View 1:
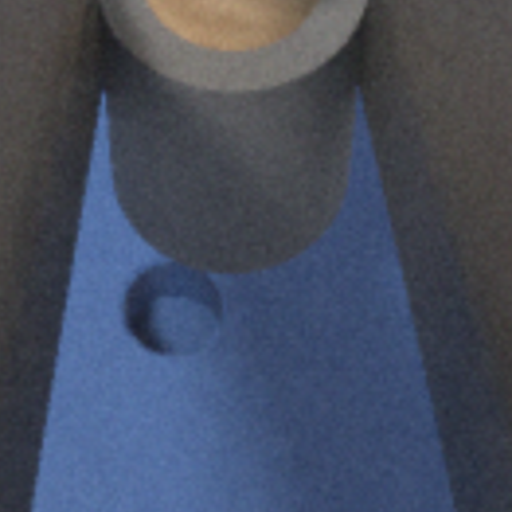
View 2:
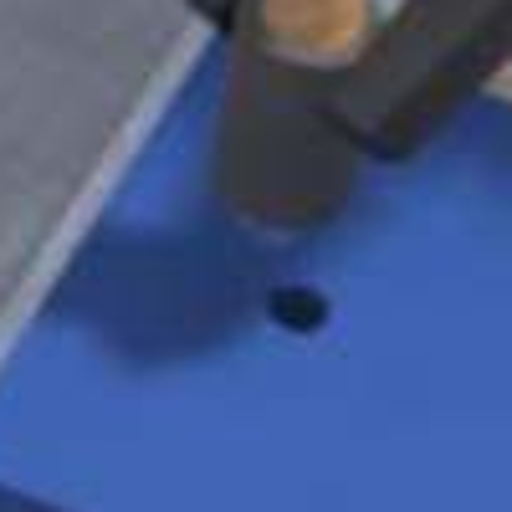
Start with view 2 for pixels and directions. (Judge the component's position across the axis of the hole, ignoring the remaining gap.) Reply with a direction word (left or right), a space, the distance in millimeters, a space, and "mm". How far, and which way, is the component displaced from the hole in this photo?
left 5.0 mm

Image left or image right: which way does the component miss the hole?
Image left

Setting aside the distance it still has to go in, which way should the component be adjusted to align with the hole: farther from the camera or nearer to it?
Nearer

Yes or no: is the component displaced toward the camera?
No

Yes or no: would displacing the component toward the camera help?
Yes
